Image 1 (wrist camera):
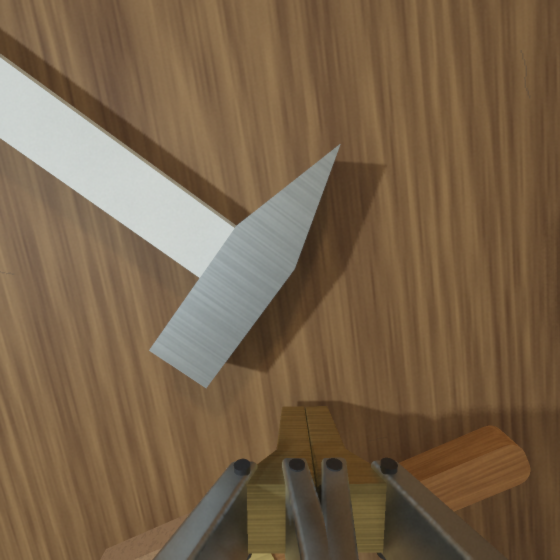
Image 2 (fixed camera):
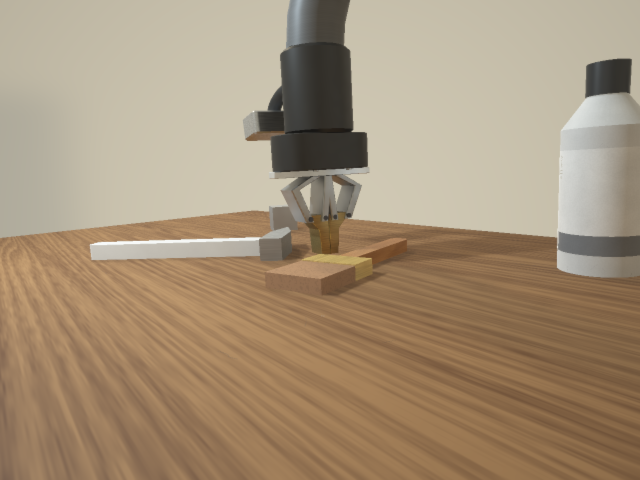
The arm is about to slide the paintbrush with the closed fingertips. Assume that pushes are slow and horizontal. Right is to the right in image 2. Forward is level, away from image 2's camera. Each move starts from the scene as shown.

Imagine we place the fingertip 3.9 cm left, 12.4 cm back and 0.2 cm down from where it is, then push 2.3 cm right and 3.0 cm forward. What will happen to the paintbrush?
It slides along with almost no turn.

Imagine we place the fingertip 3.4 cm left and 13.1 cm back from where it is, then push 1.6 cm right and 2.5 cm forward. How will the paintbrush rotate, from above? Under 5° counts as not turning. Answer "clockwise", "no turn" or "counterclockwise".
no turn

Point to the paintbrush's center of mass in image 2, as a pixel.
(343, 264)

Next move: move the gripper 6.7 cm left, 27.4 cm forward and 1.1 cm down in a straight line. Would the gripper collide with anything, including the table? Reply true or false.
true
